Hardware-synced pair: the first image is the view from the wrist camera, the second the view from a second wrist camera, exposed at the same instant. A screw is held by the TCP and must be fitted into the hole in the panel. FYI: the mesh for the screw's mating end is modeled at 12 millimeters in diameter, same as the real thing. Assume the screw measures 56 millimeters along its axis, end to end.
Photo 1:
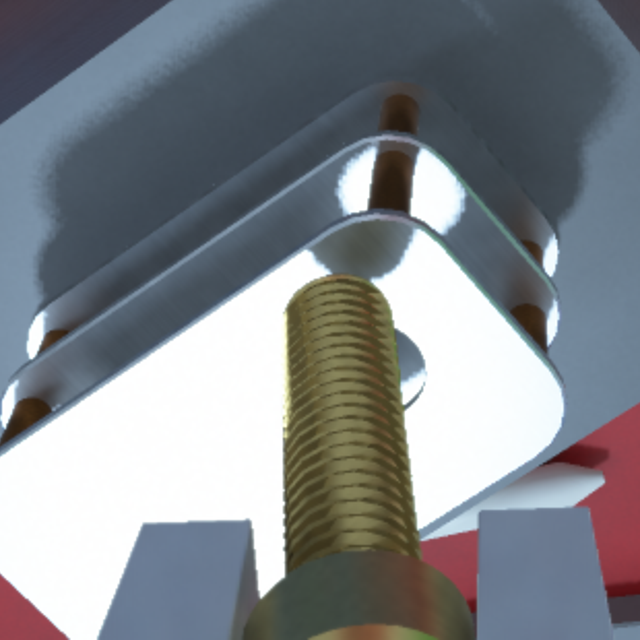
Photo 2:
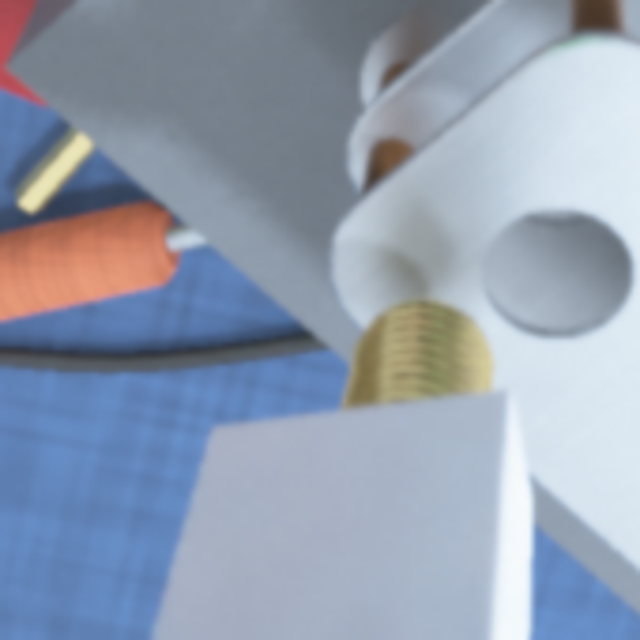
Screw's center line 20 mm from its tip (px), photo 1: (344, 438)

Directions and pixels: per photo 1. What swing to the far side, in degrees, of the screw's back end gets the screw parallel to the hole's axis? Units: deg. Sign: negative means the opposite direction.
1
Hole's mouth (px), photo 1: (366, 372)
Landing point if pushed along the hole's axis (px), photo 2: (429, 310)

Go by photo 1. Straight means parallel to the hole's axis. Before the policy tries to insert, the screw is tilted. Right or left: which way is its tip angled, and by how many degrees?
Left, 7 degrees

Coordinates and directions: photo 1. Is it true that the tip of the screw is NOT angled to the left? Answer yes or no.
no
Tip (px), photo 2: (424, 360)
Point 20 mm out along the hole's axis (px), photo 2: (557, 420)
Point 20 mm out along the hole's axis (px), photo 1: (353, 491)
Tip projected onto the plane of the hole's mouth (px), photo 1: (342, 282)
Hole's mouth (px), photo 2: (558, 274)

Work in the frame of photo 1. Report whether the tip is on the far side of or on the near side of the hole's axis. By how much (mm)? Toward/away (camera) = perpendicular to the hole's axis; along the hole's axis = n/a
11.0 mm to the near side

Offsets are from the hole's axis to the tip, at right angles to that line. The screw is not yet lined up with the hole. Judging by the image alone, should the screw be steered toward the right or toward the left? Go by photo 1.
Toward the right

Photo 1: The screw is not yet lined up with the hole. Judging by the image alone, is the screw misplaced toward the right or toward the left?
Toward the left
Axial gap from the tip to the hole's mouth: 7.2 mm
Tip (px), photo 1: (337, 319)

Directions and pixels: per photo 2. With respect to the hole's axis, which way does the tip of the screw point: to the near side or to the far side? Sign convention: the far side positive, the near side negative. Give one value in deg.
7

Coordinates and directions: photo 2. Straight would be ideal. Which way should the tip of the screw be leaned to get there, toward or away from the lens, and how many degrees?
Toward the lens, 7°

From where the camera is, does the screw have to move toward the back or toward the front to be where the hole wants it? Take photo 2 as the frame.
front

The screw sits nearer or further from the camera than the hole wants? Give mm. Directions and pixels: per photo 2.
Further, 4.2 mm.
